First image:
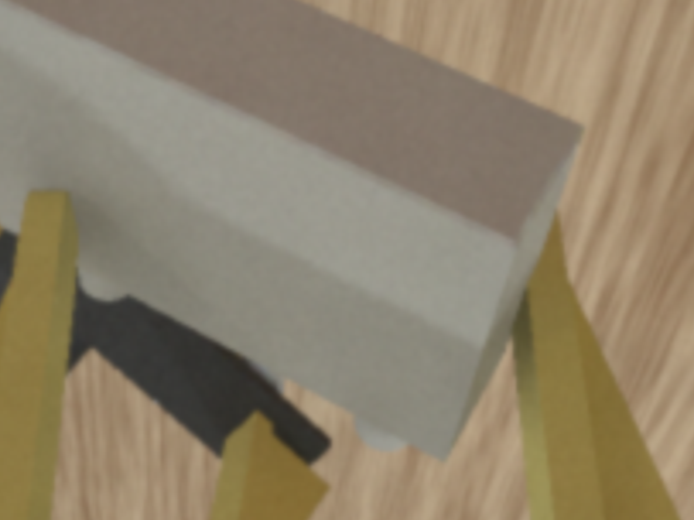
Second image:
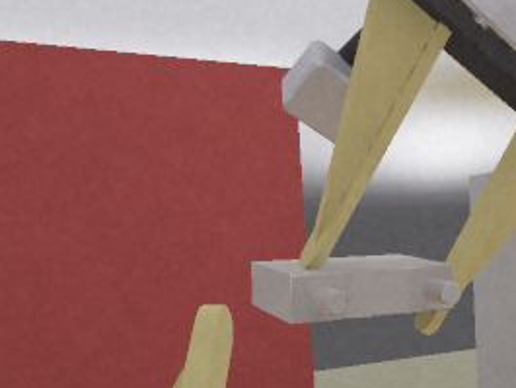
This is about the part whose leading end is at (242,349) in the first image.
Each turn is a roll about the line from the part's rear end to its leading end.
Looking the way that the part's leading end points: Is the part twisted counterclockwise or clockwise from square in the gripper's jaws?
clockwise

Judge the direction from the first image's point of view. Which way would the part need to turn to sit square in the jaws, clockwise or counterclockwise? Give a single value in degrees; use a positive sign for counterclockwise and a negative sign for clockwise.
30

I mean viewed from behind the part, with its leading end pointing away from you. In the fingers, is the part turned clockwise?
yes

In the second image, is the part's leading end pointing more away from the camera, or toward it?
toward

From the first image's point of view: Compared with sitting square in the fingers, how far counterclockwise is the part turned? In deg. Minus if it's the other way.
-30
